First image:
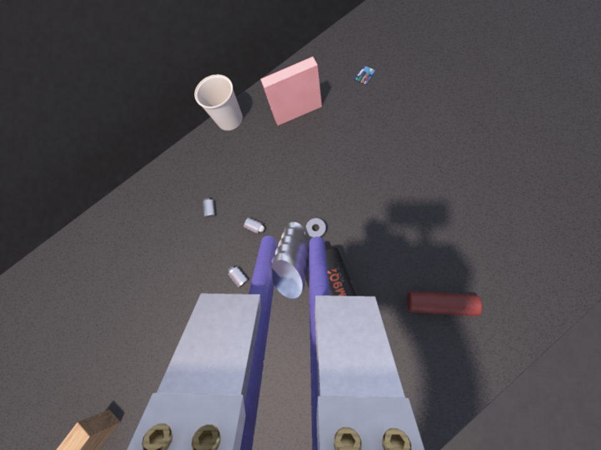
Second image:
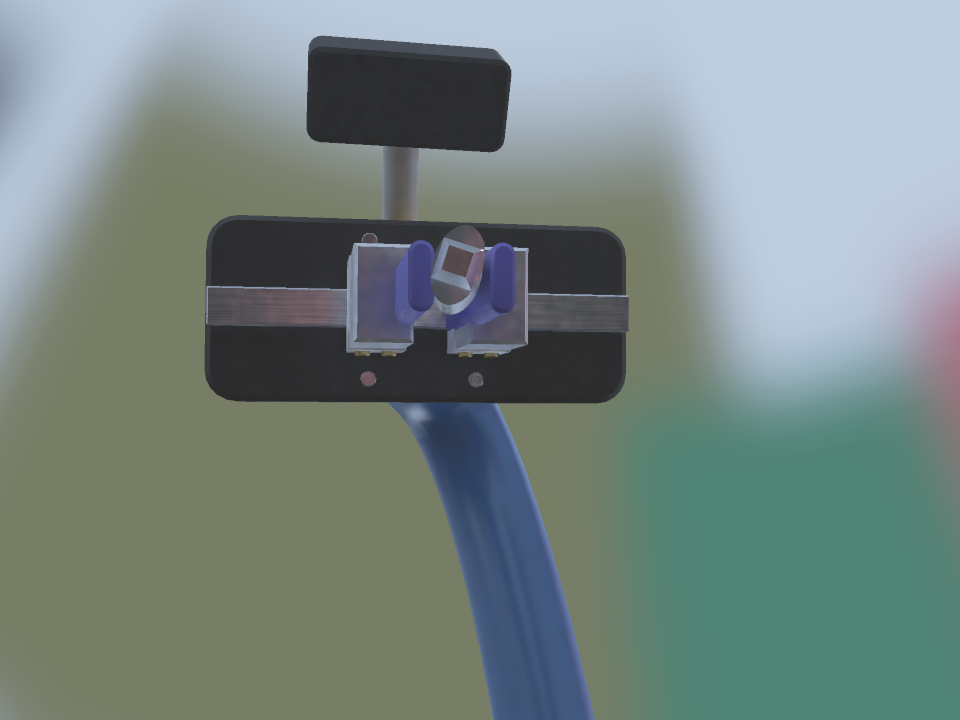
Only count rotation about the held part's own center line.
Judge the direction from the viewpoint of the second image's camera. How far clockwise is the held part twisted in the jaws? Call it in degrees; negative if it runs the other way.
+18
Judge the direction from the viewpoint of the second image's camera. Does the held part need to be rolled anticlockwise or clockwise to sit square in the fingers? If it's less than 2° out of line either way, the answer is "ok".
anticlockwise
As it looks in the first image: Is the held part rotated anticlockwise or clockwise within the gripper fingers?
anticlockwise
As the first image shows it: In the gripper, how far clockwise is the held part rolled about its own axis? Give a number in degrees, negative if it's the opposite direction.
-18
